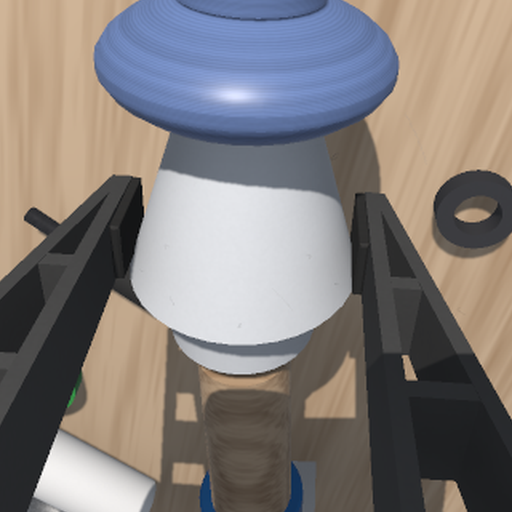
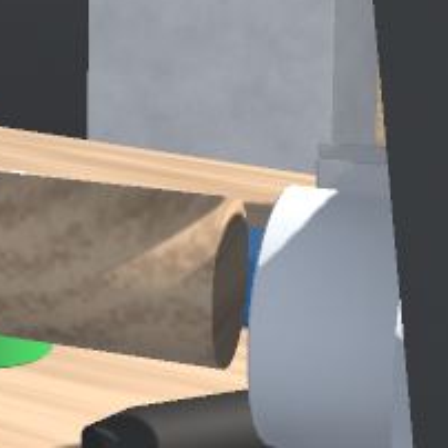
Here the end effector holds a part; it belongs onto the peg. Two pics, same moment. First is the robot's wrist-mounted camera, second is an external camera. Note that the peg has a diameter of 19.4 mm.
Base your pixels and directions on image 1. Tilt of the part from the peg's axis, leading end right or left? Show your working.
Leading end at (243, 317)
50 mm back along its center line: (248, 99)
If it were straight, that would be at (232, 98)
The difference has a component of 15.7 px right
At about 6.04 px/mm, that's 15.7 / 6.04 = 2.6 mm
Its rear end leans asin(2.6 / 50) = 3° that way, so its leading end points left
=> left
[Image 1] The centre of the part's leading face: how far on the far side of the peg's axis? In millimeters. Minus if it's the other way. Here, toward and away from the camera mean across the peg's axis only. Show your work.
Image 1: leading end at (243, 317), peg at (244, 347)
Image 2: leading end at (280, 314), peg at (230, 283)
Let g be the gap along the axis, d the offset away from image 1's camera, and s the offset to the right in image 1
s ≈ 0.2 mm
In image 1 it looks 5.8 mm out along the axis: 0.67 g + 0.74 d = 5.8
In image 2 it looks 5.5 mm out along the axis: 0.98 g + 0.09 d - 0.17 s = 5.5
Solving: g = 5.4 mm, d = 3.0 mm
=> +3.0
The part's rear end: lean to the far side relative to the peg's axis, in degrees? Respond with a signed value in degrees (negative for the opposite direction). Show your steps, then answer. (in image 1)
If it were straight, the part would be seen about 45° from end-on
It's seen about 44° from end-on
Its rear end leans 45 - 44 = 1° to the near side, so its leading end points to the far side
=> -1
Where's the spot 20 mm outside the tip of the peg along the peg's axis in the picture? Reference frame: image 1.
(240, 273)
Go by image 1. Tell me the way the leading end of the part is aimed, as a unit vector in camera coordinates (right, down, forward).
[-0.06, 0.86, 0.50]
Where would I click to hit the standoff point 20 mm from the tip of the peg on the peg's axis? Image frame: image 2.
(423, 308)
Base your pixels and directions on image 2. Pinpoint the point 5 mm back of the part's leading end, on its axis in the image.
(327, 321)
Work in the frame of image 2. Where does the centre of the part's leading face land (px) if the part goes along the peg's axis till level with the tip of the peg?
(231, 307)
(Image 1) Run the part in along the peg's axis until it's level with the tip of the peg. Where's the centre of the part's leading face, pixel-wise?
(244, 336)
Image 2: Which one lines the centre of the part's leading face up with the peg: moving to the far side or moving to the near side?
near side
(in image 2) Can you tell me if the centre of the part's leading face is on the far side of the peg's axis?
yes
